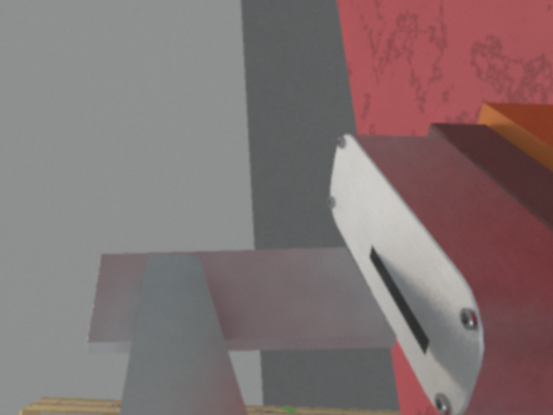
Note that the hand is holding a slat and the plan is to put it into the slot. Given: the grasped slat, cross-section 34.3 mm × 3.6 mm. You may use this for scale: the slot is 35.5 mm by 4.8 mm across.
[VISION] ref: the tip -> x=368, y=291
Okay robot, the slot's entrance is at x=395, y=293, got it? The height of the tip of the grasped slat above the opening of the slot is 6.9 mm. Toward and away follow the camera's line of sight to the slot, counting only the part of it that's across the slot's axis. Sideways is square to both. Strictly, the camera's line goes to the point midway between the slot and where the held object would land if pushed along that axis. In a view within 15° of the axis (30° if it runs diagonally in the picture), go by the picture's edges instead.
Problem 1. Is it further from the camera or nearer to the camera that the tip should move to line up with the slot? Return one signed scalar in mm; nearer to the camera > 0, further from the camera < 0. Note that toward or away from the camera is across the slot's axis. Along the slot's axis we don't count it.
0.9

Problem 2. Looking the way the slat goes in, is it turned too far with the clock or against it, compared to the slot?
Against it

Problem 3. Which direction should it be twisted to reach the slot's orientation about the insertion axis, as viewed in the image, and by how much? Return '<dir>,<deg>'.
clockwise,2

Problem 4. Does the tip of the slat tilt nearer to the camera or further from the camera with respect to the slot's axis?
nearer

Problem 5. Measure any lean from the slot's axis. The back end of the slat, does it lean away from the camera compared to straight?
Yes

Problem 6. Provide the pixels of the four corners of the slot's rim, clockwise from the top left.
x=372, y=244, x=429, y=340, x=425, y=356, x=369, y=257

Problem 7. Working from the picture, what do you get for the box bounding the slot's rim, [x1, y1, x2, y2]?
[369, 244, 429, 356]

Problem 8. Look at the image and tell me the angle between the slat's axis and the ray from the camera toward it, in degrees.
71°
